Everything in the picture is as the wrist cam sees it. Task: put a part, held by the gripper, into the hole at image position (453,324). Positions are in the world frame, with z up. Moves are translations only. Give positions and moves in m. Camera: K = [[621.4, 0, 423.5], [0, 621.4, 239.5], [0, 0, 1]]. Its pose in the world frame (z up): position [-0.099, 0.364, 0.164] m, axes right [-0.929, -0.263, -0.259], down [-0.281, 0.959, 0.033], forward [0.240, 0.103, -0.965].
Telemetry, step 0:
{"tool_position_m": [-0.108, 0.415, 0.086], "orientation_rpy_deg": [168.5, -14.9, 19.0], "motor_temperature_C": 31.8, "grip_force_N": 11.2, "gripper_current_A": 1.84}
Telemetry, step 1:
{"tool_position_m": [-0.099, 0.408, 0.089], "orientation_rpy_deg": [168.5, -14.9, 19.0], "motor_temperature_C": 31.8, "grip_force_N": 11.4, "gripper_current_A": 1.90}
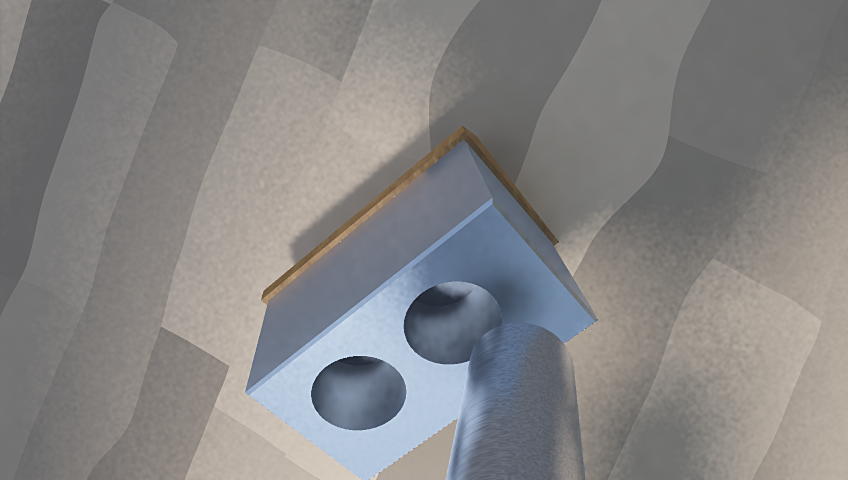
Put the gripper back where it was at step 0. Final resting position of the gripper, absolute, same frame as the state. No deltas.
[-0.108, 0.415, 0.086]
